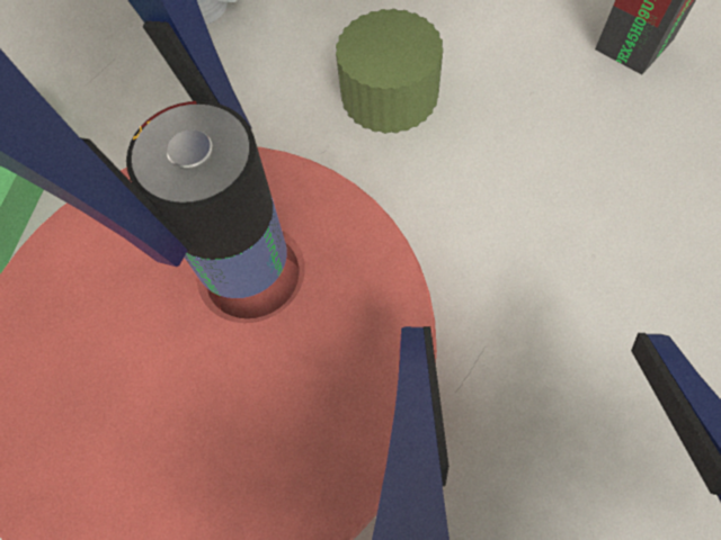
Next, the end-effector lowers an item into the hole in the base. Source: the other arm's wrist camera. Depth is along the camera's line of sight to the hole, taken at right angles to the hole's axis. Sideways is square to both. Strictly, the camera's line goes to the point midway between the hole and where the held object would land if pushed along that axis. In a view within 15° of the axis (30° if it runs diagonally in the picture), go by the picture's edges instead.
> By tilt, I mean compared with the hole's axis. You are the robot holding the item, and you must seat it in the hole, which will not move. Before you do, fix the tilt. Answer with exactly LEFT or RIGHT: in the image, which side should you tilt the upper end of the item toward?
LEFT
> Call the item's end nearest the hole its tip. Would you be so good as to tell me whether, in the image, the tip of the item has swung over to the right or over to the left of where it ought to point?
It has swung 2° over to the left.
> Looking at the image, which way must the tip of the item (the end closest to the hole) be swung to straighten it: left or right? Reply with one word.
right
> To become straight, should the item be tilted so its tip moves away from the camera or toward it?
It should be tilted so its tip moves toward the camera.
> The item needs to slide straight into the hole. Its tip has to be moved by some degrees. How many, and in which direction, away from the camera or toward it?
2 degrees, toward the camera.
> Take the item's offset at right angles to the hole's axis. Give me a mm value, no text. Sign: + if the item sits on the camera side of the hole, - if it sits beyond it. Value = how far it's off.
-3
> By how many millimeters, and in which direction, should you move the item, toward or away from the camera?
3 mm toward the camera
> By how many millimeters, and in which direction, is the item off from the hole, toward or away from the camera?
3 mm away from the camera
